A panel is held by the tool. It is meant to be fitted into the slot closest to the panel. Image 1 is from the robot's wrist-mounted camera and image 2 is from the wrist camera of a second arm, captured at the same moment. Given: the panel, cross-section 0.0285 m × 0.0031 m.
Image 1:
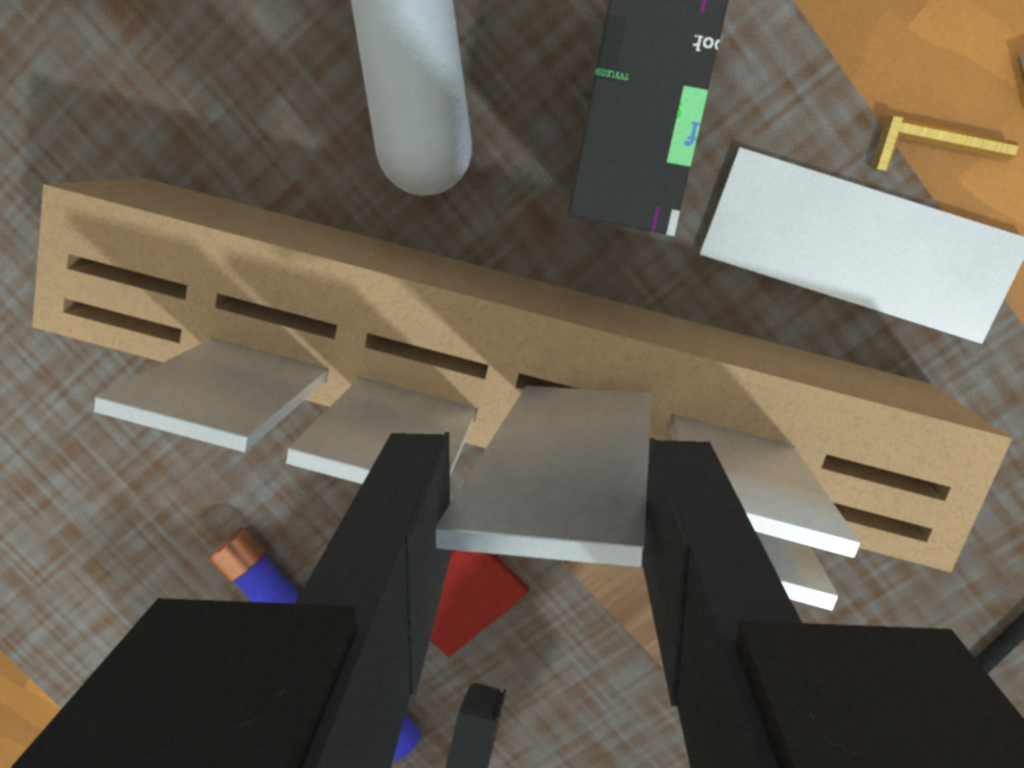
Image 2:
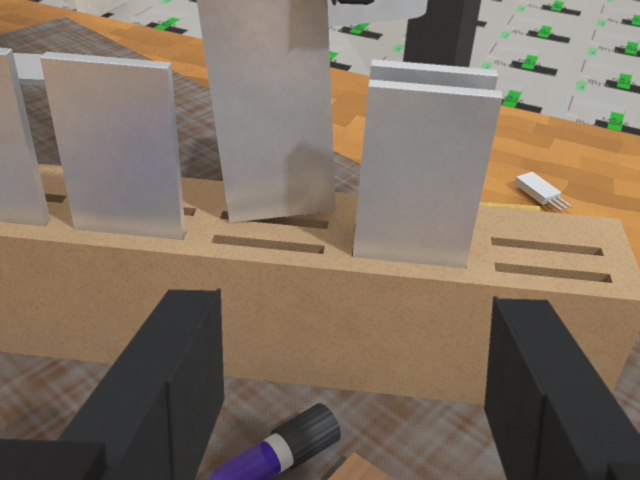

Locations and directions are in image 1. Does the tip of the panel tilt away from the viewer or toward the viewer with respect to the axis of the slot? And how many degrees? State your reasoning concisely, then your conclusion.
If it were straight, the panel would be seen about 17° from end-on
It's seen about 16° from end-on
Its rear end leans 17 - 16 = 1° toward the viewer, so its tip points away from the viewer
Final answer: 1 deg away
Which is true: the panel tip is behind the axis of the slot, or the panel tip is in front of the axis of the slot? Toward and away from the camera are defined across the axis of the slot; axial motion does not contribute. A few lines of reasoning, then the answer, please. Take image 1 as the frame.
Image 1: tip at (587, 395), slot at (578, 396)
Image 2: tip at (282, 213), slot at (274, 219)
Let g be the gap along the axis, d the offset away from image 1's camera, and s the offset to the right in image 1
s ≈ 2.2 mm
In image 1 it looks -0.2 mm out along the axis: 0.29 g + 0.96 d - 0.02 s = -0.2
In image 2 it looks 1.6 mm out along the axis: 0.81 g - 0.59 d + 0.06 s = 1.6
Solving: g = 1.4 mm, d = -0.6 mm
Final answer: in front
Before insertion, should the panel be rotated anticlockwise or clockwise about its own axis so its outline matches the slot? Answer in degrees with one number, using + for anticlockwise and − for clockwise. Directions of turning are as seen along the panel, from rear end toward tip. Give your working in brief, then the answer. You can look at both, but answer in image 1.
Across its tip, its midline runs from (525, 392) to (651, 399)
Matched to the slot, that would run from (527, 378) to (648, 413)
So it's rolled about 13° anticlockwise
Final answer: -13
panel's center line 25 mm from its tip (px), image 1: (576, 429)
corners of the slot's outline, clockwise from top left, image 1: (518, 372), (641, 405), (637, 419), (515, 387)
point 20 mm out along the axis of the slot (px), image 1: (576, 424)
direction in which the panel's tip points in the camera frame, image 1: [0.18, -0.24, 0.95]
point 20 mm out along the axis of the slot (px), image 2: (274, 155)
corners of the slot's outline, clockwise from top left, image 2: (222, 210), (328, 221), (327, 229), (219, 218)
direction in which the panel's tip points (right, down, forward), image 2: [0.05, 0.80, 0.60]
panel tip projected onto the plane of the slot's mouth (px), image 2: (282, 218)
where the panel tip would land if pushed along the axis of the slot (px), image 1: (587, 394)
